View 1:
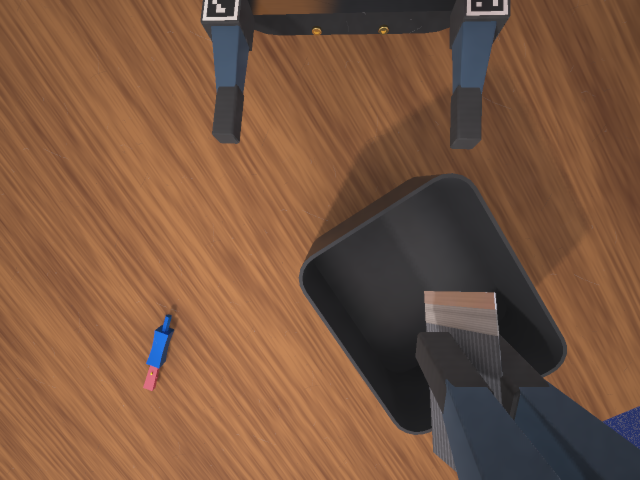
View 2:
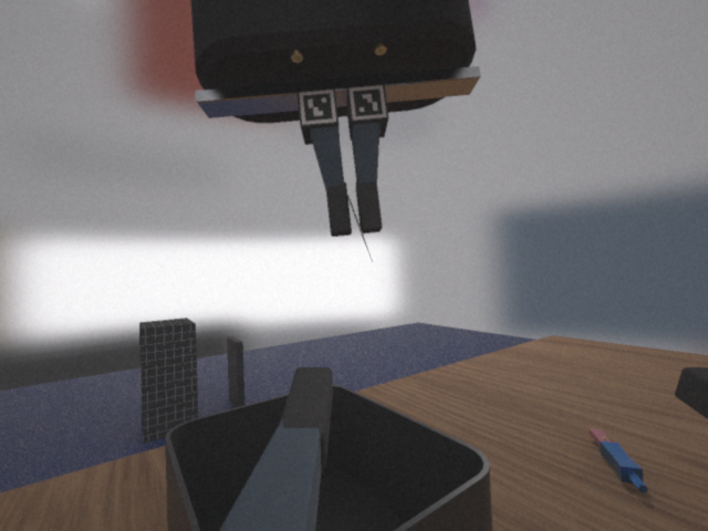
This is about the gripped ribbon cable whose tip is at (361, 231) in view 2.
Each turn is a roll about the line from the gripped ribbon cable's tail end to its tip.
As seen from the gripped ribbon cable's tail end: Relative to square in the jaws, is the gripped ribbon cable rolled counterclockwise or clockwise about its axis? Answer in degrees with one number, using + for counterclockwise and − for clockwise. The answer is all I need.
-15

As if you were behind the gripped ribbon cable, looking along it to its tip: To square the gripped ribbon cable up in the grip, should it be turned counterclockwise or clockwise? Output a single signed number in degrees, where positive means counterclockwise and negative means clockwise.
+15

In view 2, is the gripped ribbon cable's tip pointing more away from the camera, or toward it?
Toward

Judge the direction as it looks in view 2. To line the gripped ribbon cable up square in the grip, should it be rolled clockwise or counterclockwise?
Clockwise

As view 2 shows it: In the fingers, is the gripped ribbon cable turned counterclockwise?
Yes
